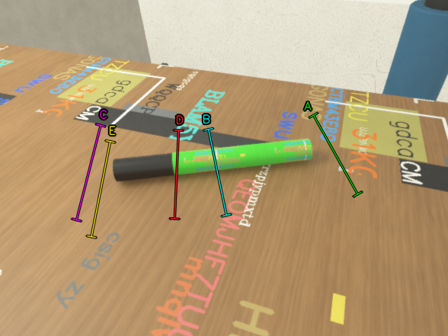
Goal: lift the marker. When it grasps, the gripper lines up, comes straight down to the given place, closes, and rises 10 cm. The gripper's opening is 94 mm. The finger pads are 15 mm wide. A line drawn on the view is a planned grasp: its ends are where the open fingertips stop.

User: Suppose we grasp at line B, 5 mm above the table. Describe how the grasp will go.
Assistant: It's held firmly, and lifts cleanly.
